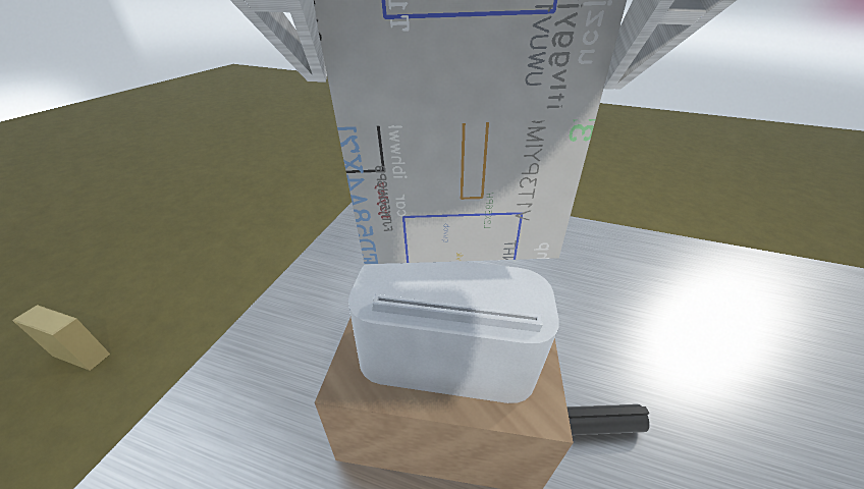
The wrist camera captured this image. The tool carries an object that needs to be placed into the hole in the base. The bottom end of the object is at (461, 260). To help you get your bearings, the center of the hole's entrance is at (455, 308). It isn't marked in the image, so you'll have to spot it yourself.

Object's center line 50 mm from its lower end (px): (468, 59)
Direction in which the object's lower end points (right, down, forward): [0.03, 0.79, 0.61]
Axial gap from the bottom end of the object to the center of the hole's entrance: 26.5 mm
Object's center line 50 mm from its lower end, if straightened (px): (482, 59)
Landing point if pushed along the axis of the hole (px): (454, 322)
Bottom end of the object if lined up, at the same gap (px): (462, 247)
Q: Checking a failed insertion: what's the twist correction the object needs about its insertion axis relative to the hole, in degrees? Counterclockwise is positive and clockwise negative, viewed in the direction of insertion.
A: -9.0°
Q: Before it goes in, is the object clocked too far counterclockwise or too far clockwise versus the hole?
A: counterclockwise
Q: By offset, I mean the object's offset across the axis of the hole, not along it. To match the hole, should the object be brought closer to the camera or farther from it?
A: Farther
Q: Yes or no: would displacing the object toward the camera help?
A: No
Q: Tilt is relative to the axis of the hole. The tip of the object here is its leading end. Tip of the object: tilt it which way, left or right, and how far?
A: 3.1° to the left
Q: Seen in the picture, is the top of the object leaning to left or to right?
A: left
